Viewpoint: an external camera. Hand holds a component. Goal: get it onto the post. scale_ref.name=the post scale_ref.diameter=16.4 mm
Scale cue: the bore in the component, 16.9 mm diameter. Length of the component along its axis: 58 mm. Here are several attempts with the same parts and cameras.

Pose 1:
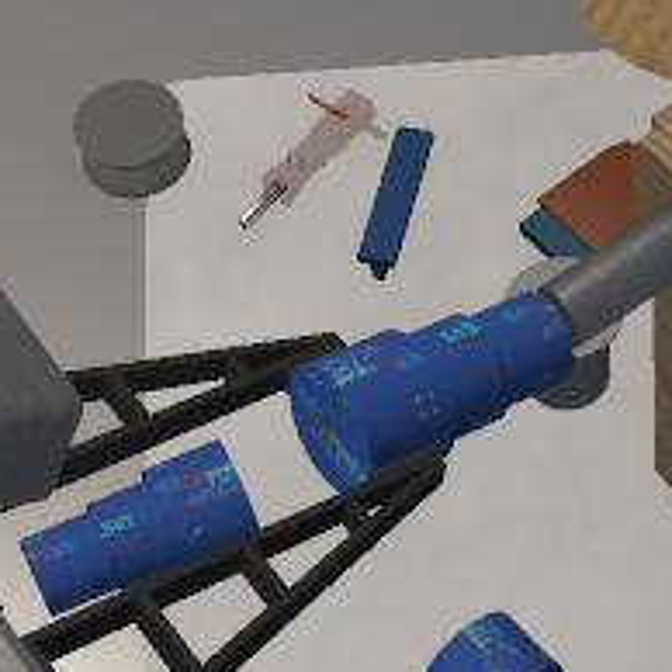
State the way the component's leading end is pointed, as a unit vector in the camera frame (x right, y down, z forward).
[0.76, -0.37, 0.54]

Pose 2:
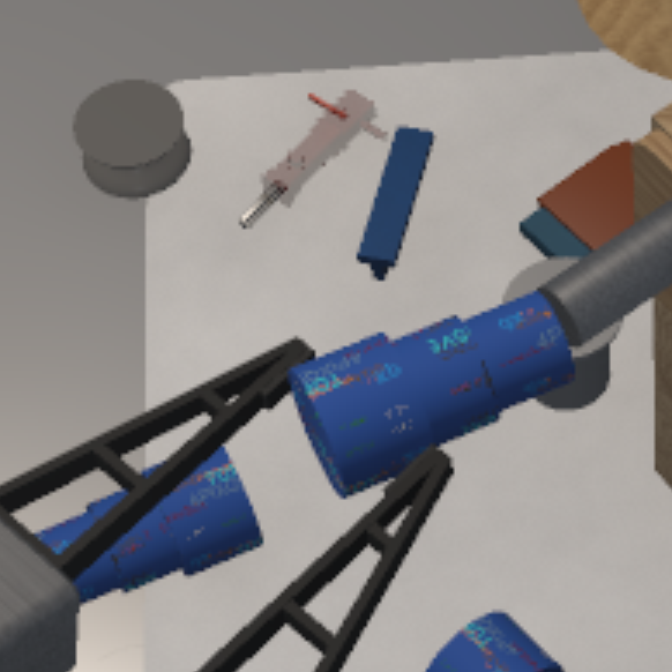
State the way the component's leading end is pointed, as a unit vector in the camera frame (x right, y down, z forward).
[0.89, -0.38, 0.26]
